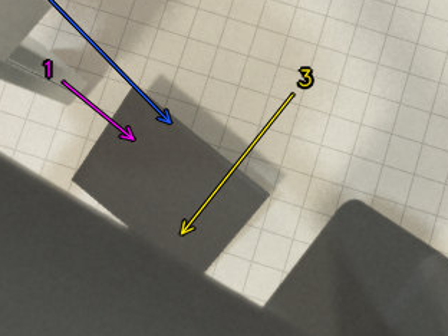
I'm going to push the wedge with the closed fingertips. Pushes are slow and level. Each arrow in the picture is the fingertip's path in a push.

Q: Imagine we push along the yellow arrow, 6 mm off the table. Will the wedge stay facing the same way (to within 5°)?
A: No
